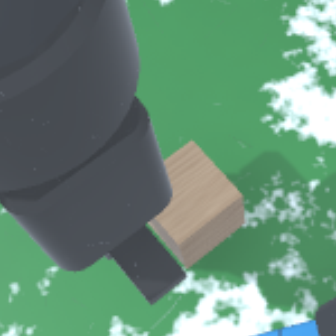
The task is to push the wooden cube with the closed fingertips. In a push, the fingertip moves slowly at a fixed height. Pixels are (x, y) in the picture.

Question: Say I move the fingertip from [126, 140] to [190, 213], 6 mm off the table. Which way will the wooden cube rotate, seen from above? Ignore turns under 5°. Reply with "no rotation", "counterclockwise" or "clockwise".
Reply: no rotation
